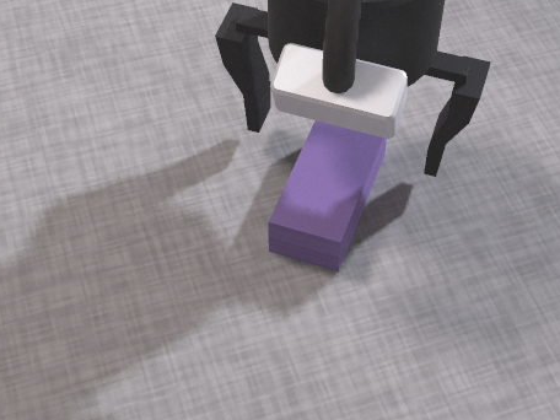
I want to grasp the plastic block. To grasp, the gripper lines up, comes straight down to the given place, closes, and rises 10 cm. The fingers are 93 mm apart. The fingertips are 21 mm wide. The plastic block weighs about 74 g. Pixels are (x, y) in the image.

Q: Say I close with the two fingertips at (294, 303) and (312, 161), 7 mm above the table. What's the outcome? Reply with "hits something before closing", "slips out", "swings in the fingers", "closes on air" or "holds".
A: hits something before closing
